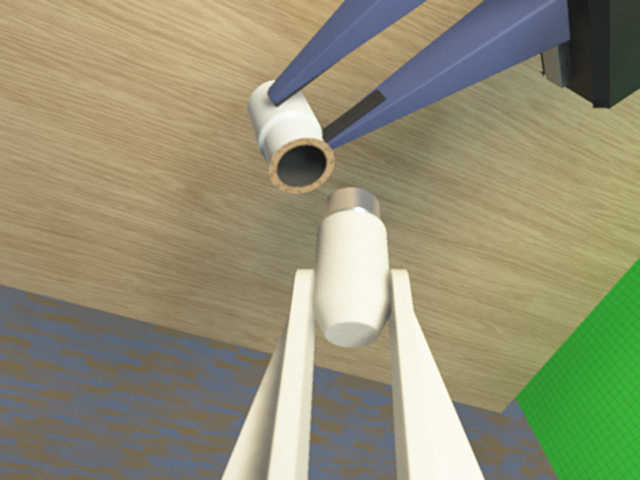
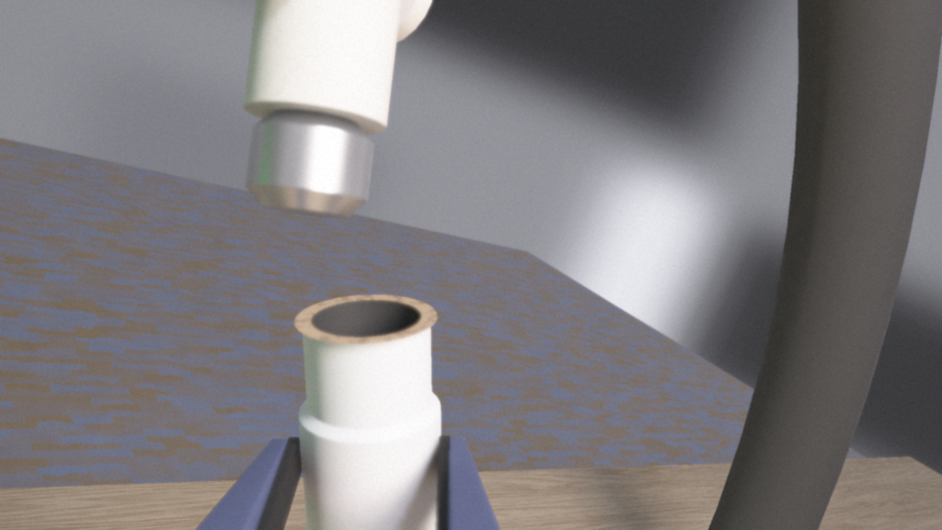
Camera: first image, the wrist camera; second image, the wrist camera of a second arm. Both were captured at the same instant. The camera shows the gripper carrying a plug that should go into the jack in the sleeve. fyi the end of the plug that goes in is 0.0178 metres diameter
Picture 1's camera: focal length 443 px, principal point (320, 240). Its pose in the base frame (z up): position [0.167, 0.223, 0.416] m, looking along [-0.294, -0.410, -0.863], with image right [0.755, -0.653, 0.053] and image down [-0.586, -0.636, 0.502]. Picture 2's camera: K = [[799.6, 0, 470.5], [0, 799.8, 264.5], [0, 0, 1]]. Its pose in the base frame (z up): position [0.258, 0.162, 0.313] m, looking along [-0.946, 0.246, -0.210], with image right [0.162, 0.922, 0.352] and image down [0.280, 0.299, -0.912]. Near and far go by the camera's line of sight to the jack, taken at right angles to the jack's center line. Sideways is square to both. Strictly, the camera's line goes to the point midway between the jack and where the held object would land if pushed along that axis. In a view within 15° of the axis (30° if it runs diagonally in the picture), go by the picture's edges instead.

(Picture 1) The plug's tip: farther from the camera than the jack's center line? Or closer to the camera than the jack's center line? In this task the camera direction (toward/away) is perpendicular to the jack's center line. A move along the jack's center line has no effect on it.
Farther
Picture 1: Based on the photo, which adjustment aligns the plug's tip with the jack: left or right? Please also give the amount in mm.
10 mm left
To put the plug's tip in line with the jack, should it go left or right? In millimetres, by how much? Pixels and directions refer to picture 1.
10 mm left
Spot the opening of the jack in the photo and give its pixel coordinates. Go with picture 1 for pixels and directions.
(302, 166)
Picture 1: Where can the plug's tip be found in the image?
(351, 202)
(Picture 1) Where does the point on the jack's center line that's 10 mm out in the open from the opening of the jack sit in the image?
(309, 184)
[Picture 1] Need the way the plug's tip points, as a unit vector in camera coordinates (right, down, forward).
[0.04, -0.76, 0.65]
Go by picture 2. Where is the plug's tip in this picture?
(305, 212)
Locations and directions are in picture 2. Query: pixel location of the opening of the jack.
(366, 317)
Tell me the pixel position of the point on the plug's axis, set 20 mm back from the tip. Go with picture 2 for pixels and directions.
(320, 78)
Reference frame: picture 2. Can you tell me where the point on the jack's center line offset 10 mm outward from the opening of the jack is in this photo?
(364, 259)
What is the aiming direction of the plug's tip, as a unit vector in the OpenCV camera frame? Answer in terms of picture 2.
[-0.11, 0.99, -0.03]
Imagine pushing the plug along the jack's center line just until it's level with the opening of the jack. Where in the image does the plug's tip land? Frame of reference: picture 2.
(312, 337)
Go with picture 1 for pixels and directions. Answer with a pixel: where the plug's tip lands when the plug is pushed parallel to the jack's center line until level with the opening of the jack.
(332, 166)
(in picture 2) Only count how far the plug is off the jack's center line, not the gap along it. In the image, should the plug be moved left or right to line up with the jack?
Right
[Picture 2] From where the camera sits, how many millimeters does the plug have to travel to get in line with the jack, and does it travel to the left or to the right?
9 mm, to the right
